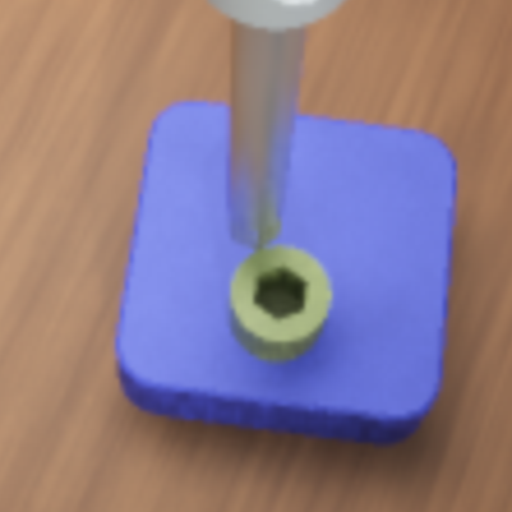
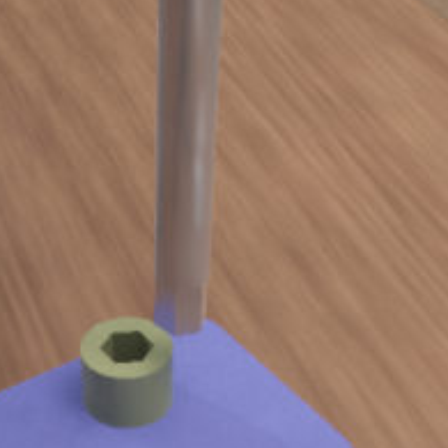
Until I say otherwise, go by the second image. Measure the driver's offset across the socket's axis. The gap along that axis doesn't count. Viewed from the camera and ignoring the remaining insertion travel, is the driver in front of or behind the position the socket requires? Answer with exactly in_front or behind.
in_front
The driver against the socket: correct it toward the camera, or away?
away
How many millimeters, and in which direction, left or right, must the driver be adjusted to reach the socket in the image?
9 mm, left
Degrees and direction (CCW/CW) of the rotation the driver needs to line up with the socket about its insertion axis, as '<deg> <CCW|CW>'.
12 CW
